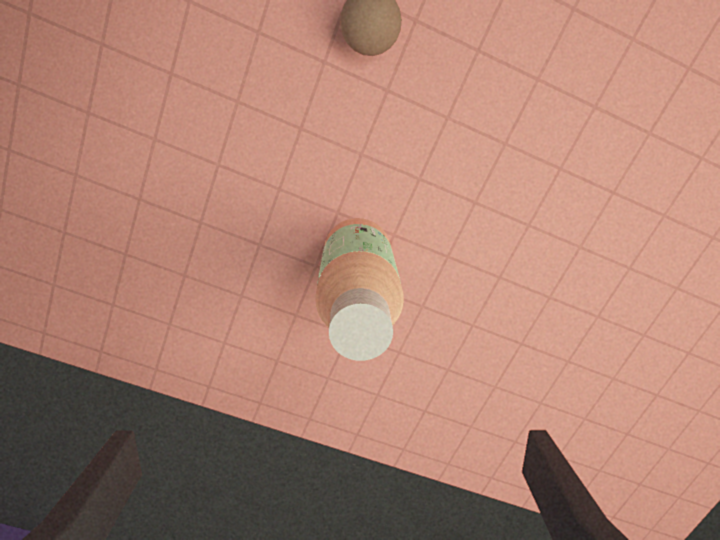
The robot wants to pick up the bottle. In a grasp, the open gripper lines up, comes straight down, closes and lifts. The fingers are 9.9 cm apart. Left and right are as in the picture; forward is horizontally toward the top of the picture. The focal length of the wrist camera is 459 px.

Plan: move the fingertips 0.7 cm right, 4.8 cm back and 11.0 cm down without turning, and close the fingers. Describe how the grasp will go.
The fingers miss it, and close on air.

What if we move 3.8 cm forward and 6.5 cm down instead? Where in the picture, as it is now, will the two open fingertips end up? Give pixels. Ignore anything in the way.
(199, 237) and (474, 239)

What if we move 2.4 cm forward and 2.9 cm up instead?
(44, 464) and (597, 462)

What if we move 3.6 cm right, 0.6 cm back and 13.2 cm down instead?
(316, 280) and (501, 281)

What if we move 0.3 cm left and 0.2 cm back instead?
(127, 458) and (512, 457)

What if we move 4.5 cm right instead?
(313, 451) and (694, 449)

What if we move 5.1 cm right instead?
(337, 450) and (717, 449)
